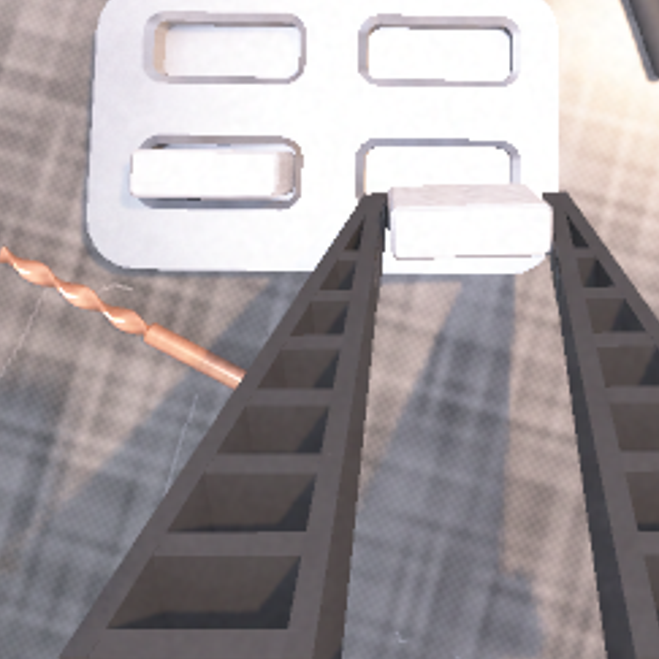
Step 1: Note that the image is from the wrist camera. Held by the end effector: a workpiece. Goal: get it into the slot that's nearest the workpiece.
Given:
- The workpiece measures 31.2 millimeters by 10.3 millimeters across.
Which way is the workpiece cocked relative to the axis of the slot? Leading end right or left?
Left
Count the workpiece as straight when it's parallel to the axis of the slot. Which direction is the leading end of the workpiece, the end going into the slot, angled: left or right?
left
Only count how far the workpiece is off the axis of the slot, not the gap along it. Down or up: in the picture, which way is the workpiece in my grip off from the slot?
down
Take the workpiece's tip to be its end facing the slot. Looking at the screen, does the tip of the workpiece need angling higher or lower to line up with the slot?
Lower
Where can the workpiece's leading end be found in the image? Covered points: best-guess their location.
[458, 206]
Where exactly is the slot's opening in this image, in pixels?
[437, 175]
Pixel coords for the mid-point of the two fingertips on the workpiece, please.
[465, 203]
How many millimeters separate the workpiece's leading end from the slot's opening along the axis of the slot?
Hard to tell when looking along the axis: roughly 0 to 15 mm. A side view would help.
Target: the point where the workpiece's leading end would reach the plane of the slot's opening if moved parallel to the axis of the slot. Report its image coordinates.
[458, 205]
